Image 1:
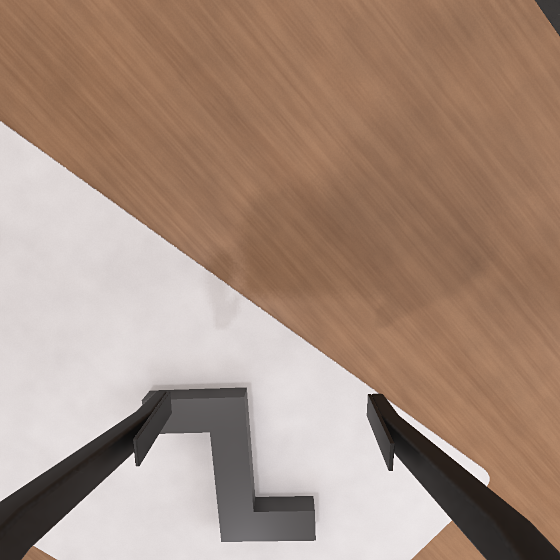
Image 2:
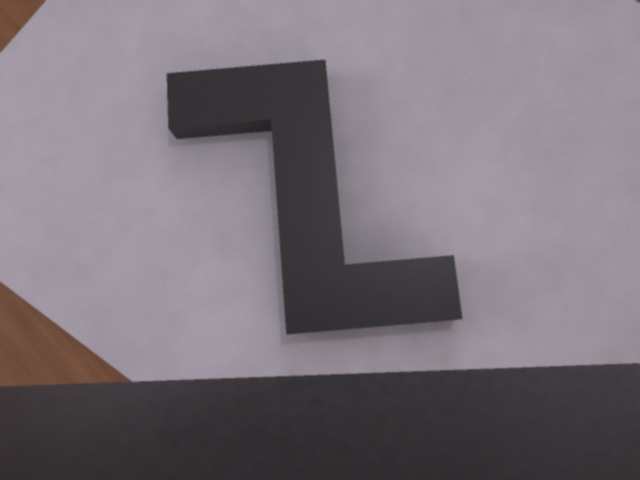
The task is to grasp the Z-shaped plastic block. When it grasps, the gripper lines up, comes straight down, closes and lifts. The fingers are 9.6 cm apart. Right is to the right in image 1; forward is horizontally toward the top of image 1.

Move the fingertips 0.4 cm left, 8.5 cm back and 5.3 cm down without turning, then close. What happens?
It's held firmly, and lifts cleanly.

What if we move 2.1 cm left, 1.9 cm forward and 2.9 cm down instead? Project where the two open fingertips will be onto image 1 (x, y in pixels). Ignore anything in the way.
[151, 343] and [318, 344]

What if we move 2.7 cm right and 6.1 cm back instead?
[228, 508] and [412, 512]
